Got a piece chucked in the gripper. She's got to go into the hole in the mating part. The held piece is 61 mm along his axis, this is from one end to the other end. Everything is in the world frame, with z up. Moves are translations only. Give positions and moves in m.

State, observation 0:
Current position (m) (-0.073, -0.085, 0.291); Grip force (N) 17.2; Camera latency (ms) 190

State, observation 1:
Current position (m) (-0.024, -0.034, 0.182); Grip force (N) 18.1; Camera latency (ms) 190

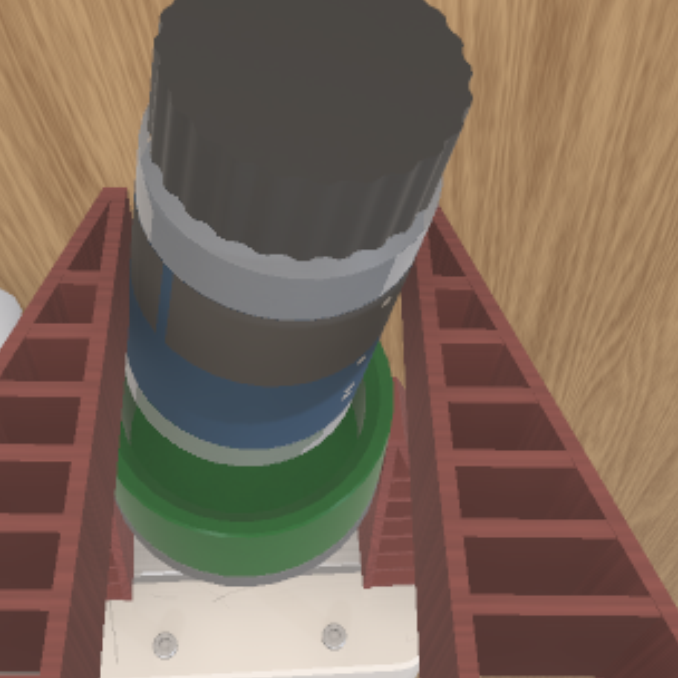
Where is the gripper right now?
(-0.024, -0.034, 0.182)
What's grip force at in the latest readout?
18.1 N
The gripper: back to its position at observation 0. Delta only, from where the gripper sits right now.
(-0.049, -0.051, 0.109)
